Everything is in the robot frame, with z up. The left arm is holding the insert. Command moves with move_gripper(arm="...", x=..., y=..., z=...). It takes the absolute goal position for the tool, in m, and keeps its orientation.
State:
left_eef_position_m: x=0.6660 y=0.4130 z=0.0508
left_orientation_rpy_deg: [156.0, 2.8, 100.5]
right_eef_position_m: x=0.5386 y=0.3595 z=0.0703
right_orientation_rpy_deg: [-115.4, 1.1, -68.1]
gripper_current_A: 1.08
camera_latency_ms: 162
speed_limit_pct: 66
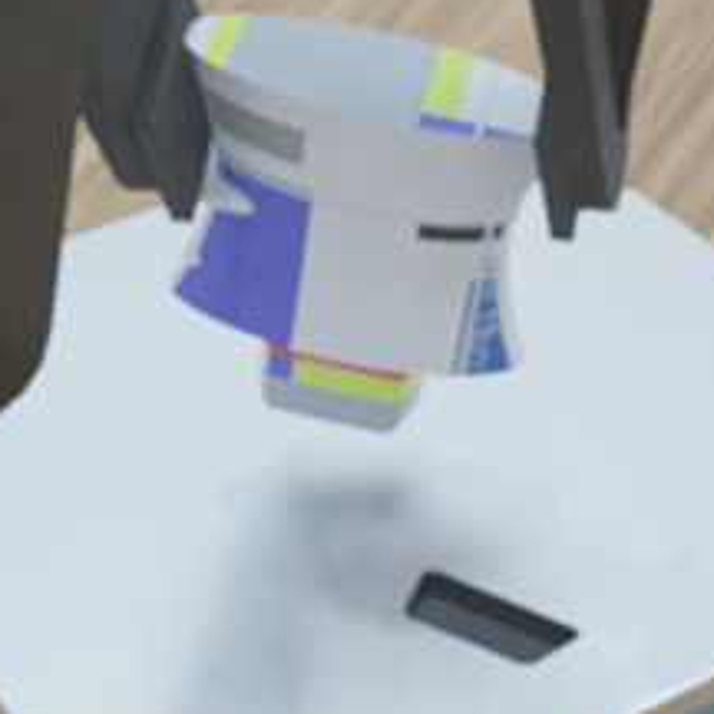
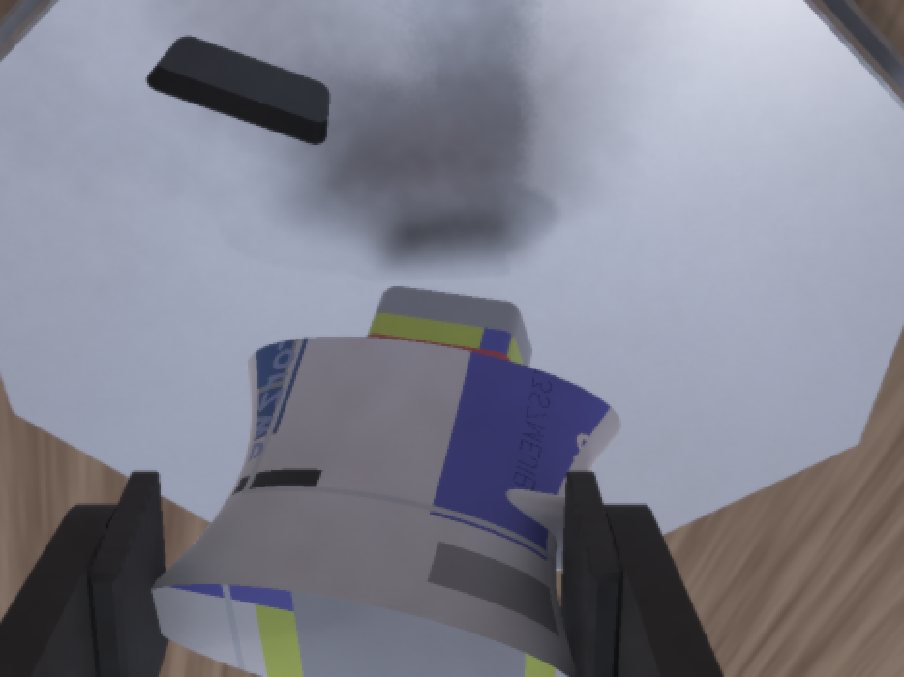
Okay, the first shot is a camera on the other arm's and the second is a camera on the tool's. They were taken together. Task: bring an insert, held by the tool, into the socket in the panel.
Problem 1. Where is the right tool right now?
x=0.5386 y=0.3595 z=0.0703

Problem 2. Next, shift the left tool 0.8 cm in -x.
move_gripper(arm="left", x=0.6580, y=0.4130, z=0.0508)

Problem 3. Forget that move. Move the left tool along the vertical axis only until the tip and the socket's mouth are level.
move_gripper(arm="left", x=0.6660, y=0.4130, z=0.0446)
